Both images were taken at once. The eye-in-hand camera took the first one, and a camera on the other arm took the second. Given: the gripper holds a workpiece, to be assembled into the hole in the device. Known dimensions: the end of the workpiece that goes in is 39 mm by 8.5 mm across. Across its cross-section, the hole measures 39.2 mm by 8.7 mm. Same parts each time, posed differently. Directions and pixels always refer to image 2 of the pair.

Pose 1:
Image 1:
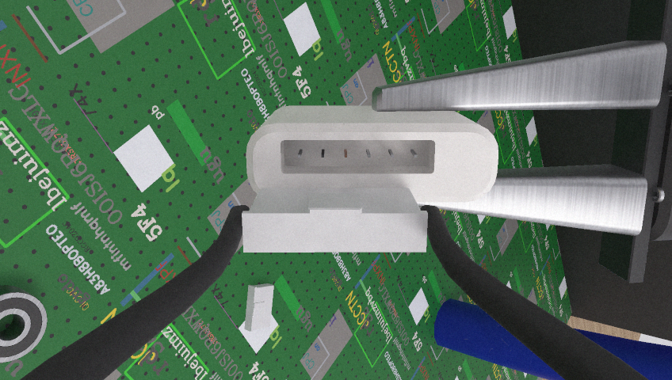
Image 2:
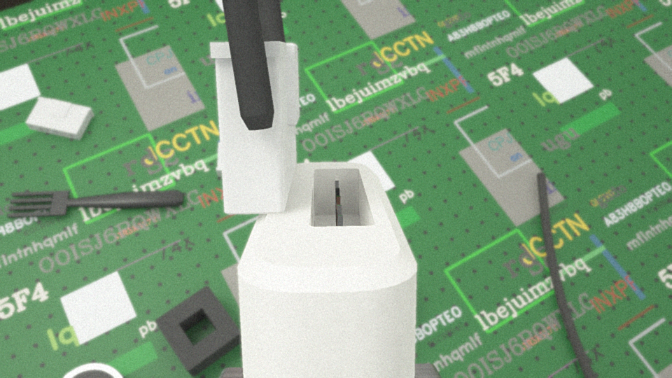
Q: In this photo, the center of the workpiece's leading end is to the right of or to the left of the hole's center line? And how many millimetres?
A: Left, 12.0 mm

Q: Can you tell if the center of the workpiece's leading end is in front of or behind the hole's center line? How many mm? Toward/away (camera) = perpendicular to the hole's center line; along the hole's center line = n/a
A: Behind, 6.4 mm

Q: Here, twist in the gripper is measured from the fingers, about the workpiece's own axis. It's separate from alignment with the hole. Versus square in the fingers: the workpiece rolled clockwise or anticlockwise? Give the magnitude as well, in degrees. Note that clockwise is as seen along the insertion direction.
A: 0 deg

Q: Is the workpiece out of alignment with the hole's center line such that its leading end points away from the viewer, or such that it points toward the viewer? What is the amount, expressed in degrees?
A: 0 deg

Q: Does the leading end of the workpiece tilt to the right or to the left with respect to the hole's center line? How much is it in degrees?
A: 0 deg
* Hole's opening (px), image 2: (338, 191)
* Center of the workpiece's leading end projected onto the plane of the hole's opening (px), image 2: (267, 185)

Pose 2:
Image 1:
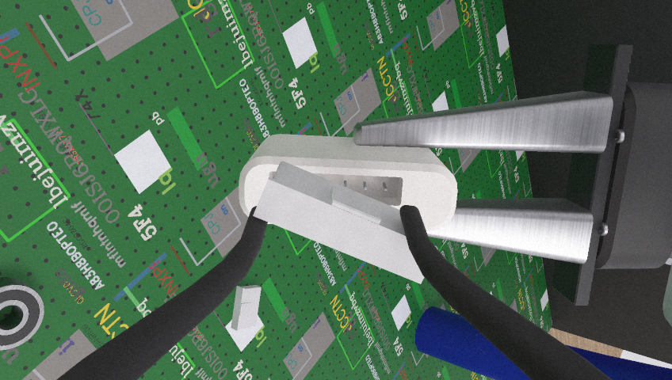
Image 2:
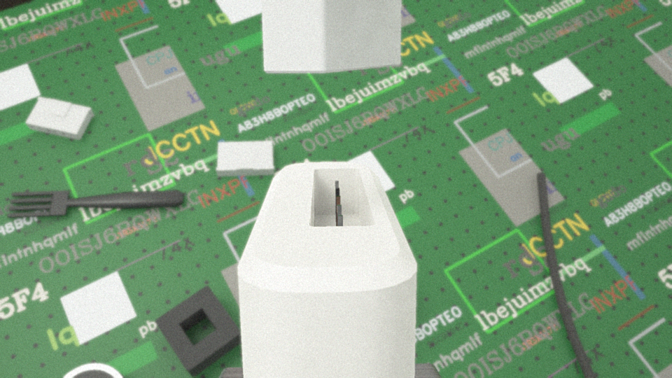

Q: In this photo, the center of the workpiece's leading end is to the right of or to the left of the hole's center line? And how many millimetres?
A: Right, 1.1 mm

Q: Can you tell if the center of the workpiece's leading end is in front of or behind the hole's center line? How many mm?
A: In front, 2.3 mm

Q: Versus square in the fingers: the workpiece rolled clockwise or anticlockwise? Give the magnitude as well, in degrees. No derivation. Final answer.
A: Clockwise, 23 deg

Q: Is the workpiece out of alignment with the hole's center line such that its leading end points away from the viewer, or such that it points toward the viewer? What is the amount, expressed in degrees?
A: 0 deg

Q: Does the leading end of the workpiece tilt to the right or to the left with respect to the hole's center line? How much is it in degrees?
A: 0 deg
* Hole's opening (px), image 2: (338, 191)
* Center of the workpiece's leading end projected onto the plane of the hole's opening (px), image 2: (345, 195)

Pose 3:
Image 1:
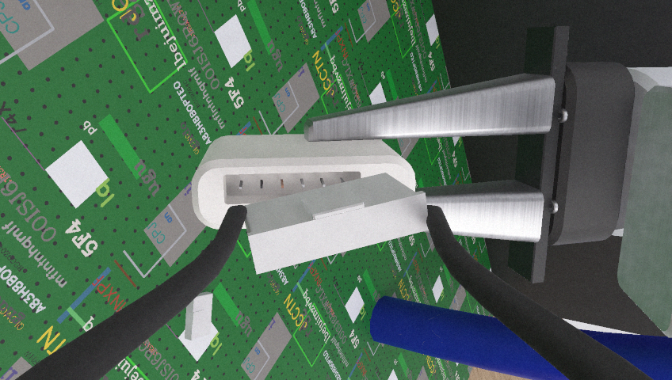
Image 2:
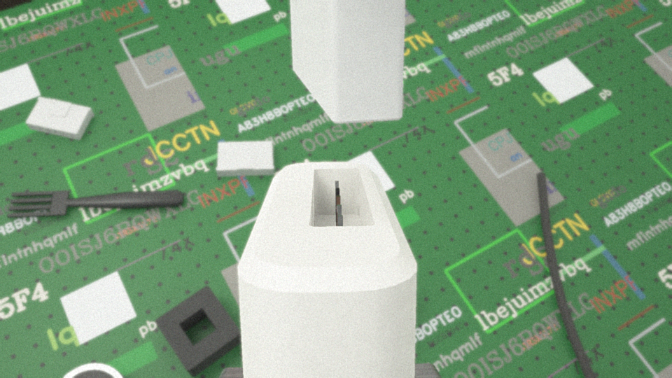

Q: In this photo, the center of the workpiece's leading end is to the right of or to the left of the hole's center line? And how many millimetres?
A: Left, 0.1 mm

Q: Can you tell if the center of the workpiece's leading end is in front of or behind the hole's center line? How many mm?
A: In front, 5.8 mm

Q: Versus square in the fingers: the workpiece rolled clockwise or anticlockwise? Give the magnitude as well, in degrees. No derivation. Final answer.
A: Anticlockwise, 10 deg

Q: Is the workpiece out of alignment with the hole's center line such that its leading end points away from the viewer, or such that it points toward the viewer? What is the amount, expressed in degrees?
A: Away, 8 deg

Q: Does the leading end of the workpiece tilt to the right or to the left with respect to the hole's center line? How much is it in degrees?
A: 0 deg
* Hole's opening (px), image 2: (338, 191)
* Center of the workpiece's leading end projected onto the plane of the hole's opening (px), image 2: (338, 200)
